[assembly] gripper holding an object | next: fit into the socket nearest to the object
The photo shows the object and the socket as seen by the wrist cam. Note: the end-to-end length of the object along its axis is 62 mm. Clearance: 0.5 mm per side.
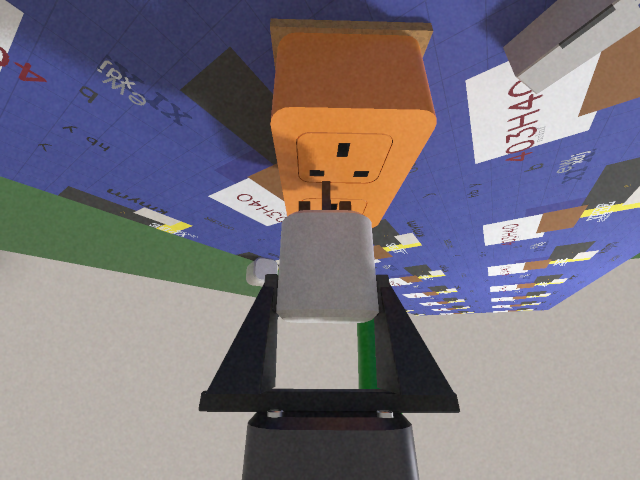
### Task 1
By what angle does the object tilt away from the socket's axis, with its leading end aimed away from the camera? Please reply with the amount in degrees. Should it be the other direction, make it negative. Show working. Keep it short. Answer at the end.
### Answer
If it were straight, the object would be seen about 58° from end-on
It's seen about 58° from end-on
Its back end leans 58 - 58 = 0°
Final answer: 0

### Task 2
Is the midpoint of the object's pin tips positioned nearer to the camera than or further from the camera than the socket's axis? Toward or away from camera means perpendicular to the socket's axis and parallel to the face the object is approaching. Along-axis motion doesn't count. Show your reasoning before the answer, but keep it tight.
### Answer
Leading end at [325, 193], socket at [341, 161]
Gap along the axis ≈ 7.0 mm
Pushed straight in, it lands at [325, 181]
Its miss has a component of 19.5 px further from the camera
Scale that way ≈ 1.23 px/mm
Offset = 19.5 / 1.23 = 15.9 mm
Final answer: further
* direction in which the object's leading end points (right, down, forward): [0.01, -0.93, 0.38]
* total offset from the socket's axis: 17.8 mm
